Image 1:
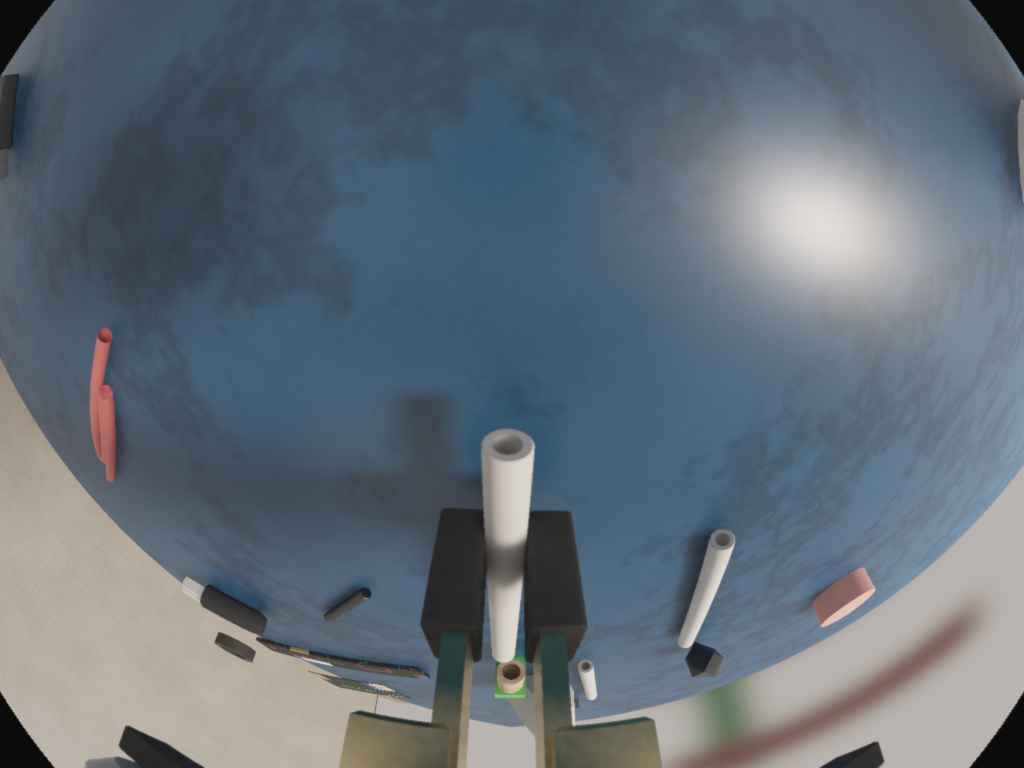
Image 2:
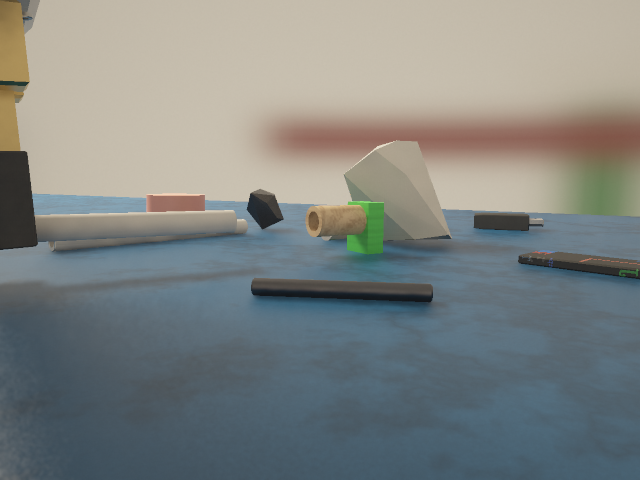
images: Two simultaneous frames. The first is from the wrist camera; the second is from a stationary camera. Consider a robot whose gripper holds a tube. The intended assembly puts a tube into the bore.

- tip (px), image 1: [503, 652]
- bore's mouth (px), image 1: [511, 671]
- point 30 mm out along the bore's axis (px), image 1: [513, 654]
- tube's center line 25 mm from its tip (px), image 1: [503, 631]
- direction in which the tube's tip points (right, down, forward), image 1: [-0.02, 0.85, 0.52]
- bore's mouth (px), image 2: [313, 221]
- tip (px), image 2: [232, 221]
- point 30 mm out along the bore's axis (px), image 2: [248, 224]
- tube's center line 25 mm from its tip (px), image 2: [167, 223]
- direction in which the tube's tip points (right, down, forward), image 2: [0.85, -0.05, 0.53]
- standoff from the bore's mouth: 0.039 m
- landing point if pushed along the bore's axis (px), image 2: [318, 217]
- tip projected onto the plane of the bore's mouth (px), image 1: [502, 674]
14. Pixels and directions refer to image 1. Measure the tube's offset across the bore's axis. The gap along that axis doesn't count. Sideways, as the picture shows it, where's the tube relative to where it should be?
Too far left
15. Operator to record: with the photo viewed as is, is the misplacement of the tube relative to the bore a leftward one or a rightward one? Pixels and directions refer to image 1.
Leftward
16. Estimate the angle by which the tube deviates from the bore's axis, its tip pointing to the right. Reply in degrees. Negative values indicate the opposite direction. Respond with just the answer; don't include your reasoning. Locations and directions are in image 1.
0
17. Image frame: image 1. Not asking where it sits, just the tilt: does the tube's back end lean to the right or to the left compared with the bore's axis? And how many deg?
0 degrees
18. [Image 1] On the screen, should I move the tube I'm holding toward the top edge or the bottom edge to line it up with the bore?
top
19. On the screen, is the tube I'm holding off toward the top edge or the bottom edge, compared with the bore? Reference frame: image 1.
bottom
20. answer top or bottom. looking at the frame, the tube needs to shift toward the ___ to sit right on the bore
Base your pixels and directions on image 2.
bottom
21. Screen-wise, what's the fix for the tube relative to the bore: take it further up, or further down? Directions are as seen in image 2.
Take it further down on the screen.
